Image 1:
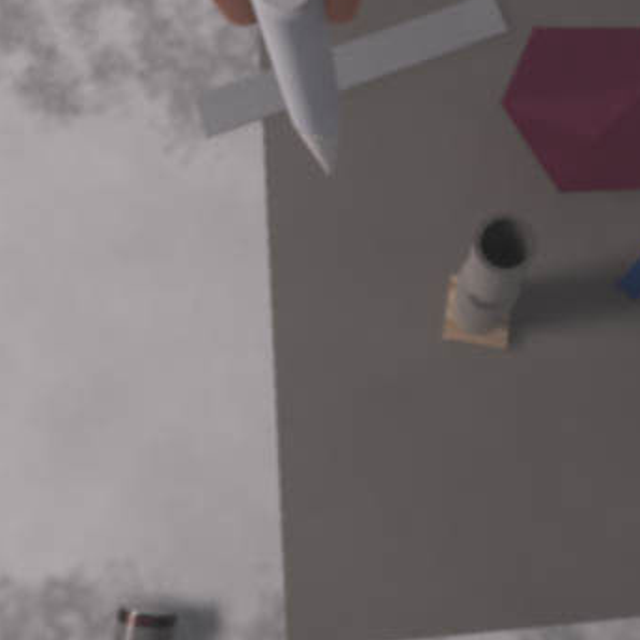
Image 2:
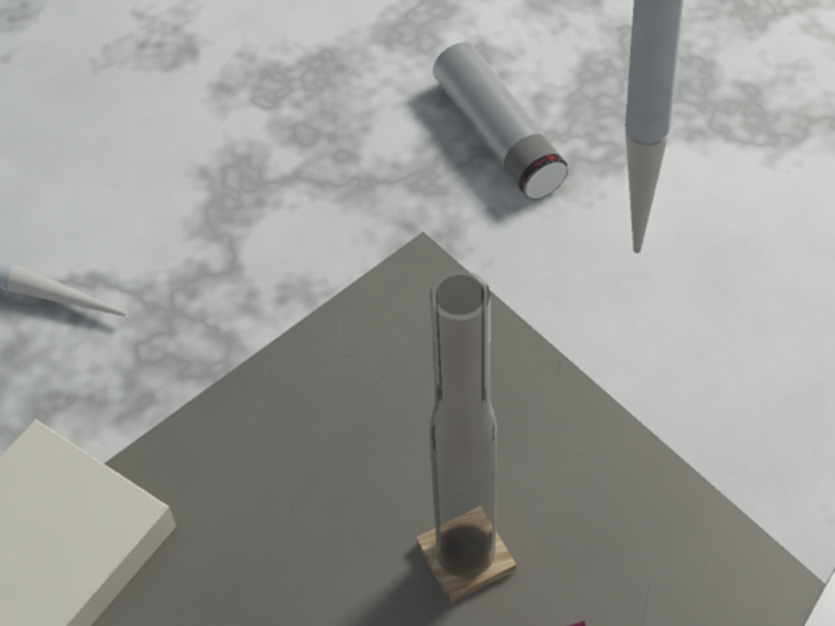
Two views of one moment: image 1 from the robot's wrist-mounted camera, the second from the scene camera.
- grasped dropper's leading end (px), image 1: [330, 170]
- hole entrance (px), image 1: [505, 243]
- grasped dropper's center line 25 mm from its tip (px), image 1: [323, 139]
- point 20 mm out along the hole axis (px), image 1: [512, 226]
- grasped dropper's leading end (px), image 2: [637, 250]
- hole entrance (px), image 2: [460, 294]
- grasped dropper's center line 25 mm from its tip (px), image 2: [642, 181]
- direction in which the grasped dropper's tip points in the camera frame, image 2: [0.07, 0.55, 0.83]
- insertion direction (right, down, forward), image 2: [0.04, 0.56, 0.82]
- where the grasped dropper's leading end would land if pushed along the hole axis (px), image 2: [636, 256]
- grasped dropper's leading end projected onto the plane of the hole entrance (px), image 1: [331, 172]
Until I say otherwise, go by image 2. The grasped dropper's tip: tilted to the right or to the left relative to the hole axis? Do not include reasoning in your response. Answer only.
right
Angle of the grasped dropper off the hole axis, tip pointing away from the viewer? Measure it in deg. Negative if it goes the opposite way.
1.3
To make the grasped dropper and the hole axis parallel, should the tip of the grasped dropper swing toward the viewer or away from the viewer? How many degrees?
1.3 degrees toward
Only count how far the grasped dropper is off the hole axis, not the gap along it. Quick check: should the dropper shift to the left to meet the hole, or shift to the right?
It should shift to the left.
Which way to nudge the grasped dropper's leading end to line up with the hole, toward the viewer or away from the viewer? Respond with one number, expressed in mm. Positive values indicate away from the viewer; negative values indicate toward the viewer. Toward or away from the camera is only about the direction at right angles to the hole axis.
-13.6
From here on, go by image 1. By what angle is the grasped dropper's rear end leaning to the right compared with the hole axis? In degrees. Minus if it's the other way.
2.3
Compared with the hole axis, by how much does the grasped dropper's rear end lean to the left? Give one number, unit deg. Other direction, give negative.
-2.3
